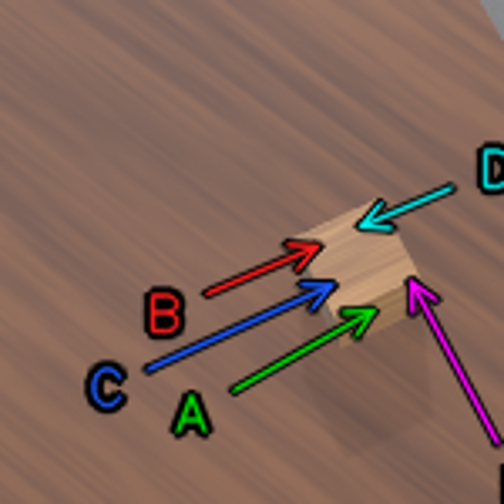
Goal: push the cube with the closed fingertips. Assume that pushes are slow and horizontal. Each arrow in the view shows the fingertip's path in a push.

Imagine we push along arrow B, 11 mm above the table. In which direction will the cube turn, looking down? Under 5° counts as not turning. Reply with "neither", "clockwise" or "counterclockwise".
clockwise
